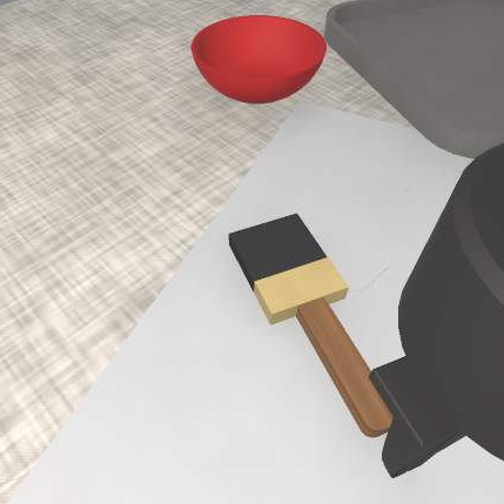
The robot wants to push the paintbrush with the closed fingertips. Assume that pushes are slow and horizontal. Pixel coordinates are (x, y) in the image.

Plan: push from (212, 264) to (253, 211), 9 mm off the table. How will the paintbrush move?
It slides, and turns clockwise by about 15° (seen from above).
